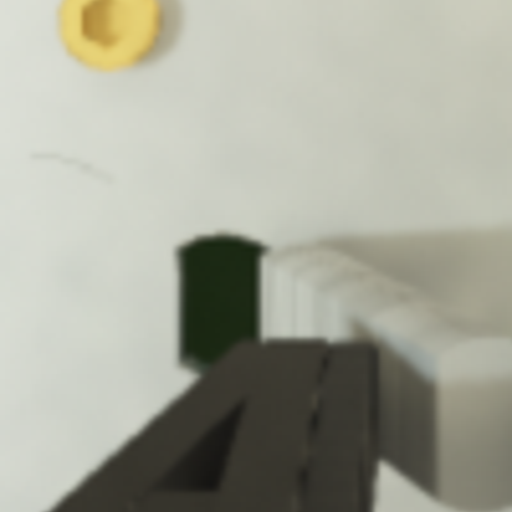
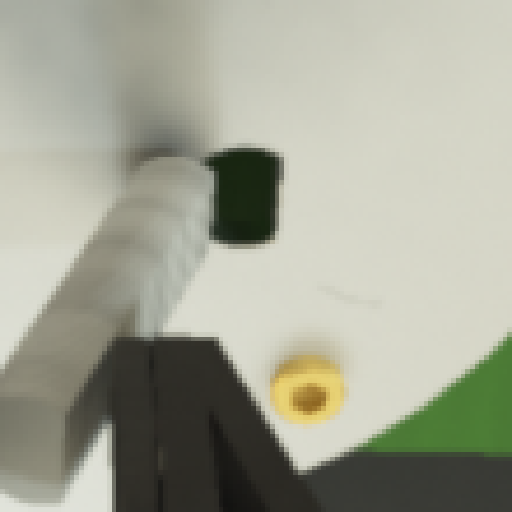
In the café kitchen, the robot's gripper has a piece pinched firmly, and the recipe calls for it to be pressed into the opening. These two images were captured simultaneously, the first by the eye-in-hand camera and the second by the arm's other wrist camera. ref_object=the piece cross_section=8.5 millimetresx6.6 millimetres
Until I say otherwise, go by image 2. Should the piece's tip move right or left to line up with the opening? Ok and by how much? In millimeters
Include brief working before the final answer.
Tip at (180, 206), opening at (243, 198)
Gap along the axis ≈ 1.6 mm
Pushed straight in, it lands at (179, 195)
Its miss has a component of 63.8 px left
Scale that way ≈ 13.42 px/mm
Offset = 63.8 / 13.42 = 4.8 mm
So: Right, 4.8 mm
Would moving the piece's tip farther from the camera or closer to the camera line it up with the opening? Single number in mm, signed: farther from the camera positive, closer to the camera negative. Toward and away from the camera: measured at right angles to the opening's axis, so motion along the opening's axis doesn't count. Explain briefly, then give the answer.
Tip at (180, 206), opening at (243, 198)
Gap along the axis ≈ 1.6 mm
Pushed straight in, it lands at (179, 195)
Its miss has a component of 9.4 px closer to the camera
Scale that way ≈ 11.28 px/mm
Offset = 9.4 / 11.28 = 0.8 mm
So: +0.8
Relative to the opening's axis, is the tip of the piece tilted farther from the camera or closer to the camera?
Farther
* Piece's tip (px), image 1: (300, 313)
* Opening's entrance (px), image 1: (222, 307)
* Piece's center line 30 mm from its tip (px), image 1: (473, 418)
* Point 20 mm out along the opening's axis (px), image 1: (182, 371)
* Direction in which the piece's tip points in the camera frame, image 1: [-0.34, -0.20, 0.92]
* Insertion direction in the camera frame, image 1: [-0.01, -0.21, 0.98]
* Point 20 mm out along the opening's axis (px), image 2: (262, 355)
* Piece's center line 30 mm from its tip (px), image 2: (36, 436)
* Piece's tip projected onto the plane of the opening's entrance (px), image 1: (302, 309)
